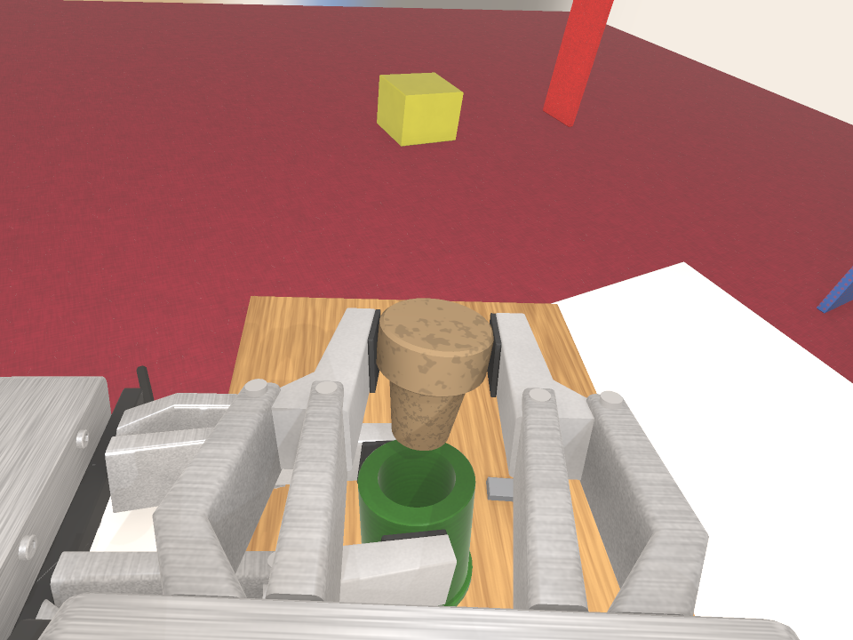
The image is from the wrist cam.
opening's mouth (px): (416, 475)
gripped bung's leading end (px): (420, 430)
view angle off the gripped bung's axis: 50°
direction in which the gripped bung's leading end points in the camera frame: [-0.13, 0.88, 0.46]
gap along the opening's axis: 7.5 mm
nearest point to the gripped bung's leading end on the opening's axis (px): (417, 456)
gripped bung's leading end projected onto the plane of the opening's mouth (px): (420, 448)
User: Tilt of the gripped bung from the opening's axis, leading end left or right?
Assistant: left
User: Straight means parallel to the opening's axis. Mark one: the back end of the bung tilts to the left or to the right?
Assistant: right
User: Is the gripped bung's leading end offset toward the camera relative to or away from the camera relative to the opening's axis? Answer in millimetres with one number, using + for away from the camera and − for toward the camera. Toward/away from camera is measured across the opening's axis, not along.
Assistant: 11.5
